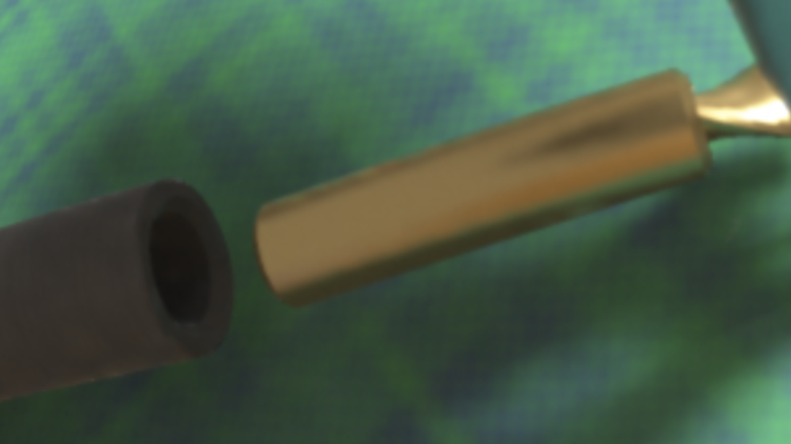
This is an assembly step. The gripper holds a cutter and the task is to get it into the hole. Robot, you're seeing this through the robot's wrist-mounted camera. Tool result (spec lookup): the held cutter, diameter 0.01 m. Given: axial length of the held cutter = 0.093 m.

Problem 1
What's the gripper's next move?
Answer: Tilt the cutter's rear end 5° toward the bottom of the picture and 4° to the near side, pivoting on its leading end. Shift the cutter 1.2 mm toward the top of the picture and 3.1 mm to the far side. Then push it straight in.
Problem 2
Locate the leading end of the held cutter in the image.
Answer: [274, 258]
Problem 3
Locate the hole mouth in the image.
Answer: [189, 266]
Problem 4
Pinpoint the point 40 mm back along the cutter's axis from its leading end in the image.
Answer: [681, 124]
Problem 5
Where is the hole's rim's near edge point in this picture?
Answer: [159, 273]
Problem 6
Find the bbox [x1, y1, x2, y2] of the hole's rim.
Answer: [156, 208, 220, 324]
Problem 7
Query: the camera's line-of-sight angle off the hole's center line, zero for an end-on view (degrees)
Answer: 57°
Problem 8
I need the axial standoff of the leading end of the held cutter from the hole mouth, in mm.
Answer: 11.6 mm
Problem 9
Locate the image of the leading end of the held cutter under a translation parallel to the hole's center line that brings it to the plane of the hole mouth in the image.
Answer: [176, 282]
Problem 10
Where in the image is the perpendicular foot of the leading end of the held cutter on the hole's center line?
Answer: [285, 242]
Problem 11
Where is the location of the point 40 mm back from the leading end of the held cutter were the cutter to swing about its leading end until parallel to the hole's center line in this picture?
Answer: [688, 163]
